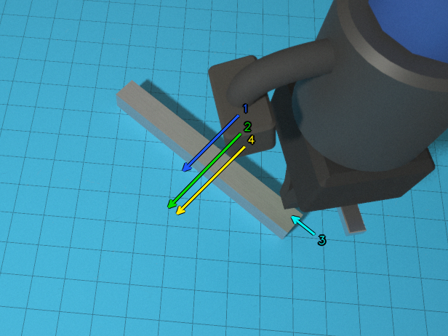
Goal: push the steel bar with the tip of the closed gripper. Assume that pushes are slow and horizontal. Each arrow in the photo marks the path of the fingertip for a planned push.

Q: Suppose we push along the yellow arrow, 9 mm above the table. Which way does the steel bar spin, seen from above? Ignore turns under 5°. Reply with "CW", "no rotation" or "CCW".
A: CW
